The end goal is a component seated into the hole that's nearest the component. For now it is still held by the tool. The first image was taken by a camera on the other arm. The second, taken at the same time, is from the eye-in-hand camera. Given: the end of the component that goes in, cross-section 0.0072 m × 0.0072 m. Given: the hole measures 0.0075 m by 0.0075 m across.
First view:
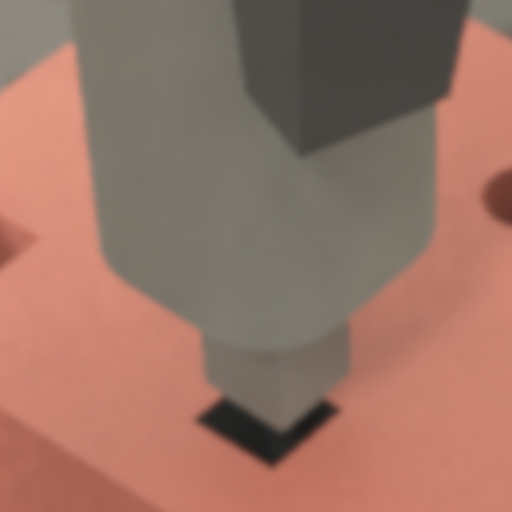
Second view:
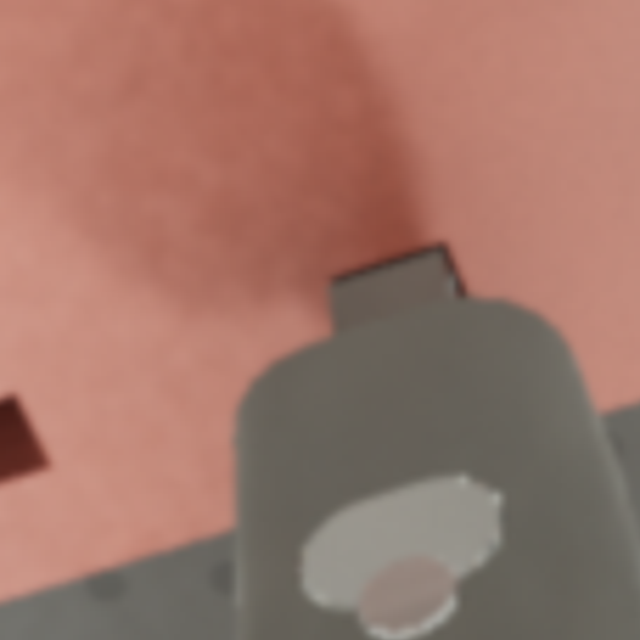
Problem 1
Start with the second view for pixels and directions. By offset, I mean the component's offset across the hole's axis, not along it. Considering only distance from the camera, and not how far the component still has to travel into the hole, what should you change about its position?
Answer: Move it farther from the camera
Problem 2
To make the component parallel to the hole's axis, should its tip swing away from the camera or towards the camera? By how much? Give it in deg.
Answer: away, 1°
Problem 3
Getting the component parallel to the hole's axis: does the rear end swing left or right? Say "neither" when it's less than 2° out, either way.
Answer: neither
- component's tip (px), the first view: (278, 380)
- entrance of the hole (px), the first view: (267, 415)
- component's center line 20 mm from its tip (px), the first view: (263, 163)
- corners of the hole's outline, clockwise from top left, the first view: (191, 420), (263, 361), (343, 409), (272, 470)
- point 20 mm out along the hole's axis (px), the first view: (252, 196)
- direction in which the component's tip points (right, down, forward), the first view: [-0.01, 0.59, 0.81]
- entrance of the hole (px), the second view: (408, 309)
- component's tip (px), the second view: (403, 313)
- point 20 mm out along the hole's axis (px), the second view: (437, 526)
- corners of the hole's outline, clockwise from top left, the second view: (328, 278), (446, 239), (486, 339), (371, 376)
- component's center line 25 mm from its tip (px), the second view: (454, 610)
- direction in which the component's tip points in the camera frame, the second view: [-0.01, -0.36, 0.93]
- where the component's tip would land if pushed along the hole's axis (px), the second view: (400, 291)
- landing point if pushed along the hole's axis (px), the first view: (279, 404)
